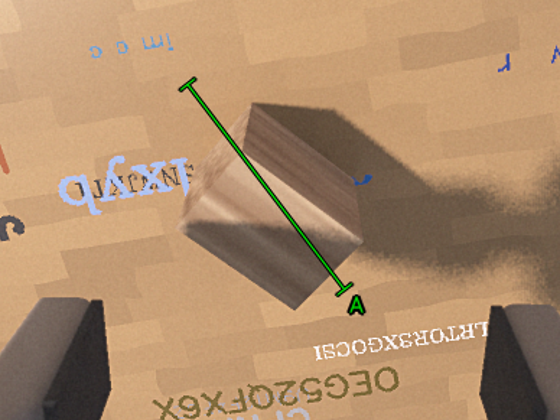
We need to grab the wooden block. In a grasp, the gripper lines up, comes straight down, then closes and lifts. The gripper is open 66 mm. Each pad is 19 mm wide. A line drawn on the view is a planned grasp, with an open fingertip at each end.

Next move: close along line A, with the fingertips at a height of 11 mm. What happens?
It's held firmly, and lifts cleanly.
